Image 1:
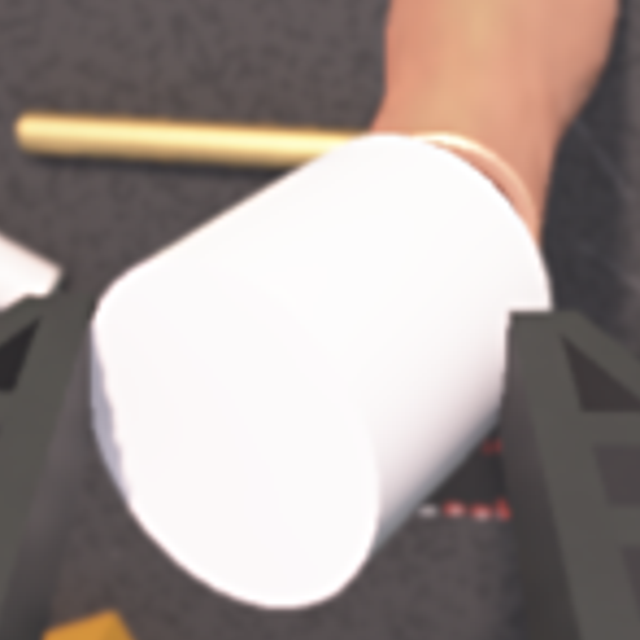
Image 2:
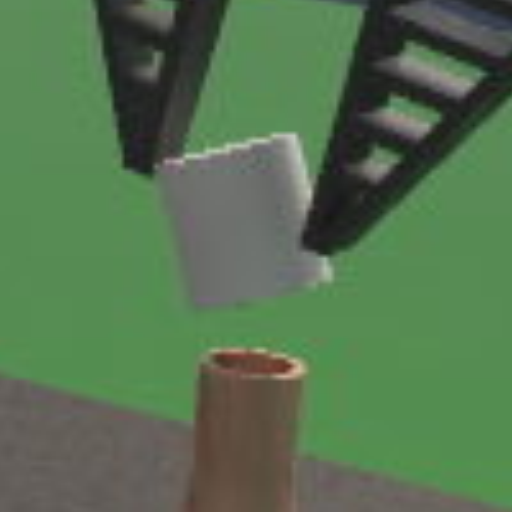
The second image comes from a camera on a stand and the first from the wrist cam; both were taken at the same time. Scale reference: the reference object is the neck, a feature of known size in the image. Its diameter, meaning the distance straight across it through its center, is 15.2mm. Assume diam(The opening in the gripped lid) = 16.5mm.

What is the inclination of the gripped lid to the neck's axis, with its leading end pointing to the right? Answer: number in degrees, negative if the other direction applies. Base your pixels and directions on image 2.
19

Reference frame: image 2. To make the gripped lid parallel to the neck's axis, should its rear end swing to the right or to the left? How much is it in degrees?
Right, 19°

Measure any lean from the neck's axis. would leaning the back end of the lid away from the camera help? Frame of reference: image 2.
no

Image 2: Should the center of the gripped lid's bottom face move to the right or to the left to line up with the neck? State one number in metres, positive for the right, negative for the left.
-0.0003

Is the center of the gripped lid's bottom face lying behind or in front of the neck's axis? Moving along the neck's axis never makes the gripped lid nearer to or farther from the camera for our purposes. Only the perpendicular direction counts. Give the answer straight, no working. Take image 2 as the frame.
Behind

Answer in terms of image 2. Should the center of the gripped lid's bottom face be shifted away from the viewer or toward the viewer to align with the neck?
Toward

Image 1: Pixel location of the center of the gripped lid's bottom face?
(414, 280)

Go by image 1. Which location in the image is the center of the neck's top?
(437, 229)

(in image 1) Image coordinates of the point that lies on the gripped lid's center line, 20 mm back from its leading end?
(242, 417)

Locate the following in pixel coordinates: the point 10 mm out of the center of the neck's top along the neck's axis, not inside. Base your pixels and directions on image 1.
(417, 297)

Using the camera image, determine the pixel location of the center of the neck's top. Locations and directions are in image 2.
(252, 362)

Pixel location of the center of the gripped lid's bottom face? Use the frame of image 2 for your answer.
(260, 295)

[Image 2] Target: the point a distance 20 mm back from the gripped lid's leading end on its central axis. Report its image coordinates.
(228, 162)

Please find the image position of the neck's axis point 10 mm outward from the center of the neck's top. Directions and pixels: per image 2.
(258, 296)

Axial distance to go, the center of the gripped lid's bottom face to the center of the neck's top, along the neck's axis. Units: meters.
0.0099 m

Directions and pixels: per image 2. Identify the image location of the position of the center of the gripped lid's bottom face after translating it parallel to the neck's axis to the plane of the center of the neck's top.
(254, 360)

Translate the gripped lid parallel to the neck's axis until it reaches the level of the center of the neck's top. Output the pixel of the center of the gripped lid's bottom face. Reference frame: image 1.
(434, 214)
